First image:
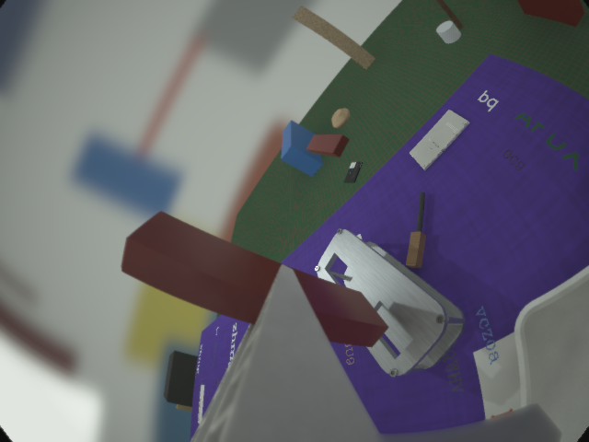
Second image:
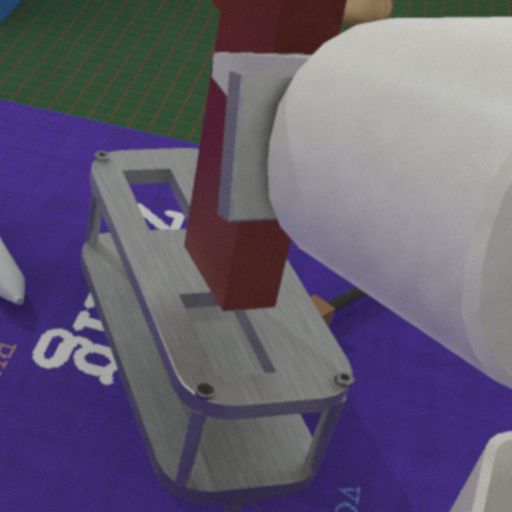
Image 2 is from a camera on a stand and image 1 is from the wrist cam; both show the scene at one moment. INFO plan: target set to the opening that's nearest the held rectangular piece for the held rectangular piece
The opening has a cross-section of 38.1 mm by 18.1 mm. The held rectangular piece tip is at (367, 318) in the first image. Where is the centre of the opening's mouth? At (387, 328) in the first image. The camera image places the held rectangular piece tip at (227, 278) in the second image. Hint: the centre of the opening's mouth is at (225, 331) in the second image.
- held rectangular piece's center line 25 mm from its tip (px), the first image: (336, 310)
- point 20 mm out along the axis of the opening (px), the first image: (367, 326)
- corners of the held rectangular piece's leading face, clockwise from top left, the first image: (362, 294), (388, 327), (373, 344), (351, 310)
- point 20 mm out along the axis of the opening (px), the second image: (239, 277)
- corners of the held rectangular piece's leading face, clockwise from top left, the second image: (188, 251), (229, 248), (269, 308), (224, 311)
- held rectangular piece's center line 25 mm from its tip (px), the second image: (241, 201)
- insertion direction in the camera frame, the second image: [-0.07, 0.71, 0.70]
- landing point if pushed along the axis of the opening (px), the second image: (218, 314)
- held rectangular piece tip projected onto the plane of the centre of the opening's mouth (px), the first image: (380, 320)
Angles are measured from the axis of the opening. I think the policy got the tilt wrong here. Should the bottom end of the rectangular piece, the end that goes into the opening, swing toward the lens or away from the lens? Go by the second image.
away
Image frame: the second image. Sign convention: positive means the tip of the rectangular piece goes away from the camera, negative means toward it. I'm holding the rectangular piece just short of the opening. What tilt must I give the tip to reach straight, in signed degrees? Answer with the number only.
5
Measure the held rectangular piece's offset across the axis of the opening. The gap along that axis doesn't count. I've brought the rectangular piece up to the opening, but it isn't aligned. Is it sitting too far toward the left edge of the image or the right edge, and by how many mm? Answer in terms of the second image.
The left edge, 3.4 mm
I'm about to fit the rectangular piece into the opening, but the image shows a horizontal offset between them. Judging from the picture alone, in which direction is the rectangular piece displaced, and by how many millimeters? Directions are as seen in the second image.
Left, 3.4 mm.
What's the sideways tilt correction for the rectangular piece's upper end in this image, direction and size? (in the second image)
Right, 2°
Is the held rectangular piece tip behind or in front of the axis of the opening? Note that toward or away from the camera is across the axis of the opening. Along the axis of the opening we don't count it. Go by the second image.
behind
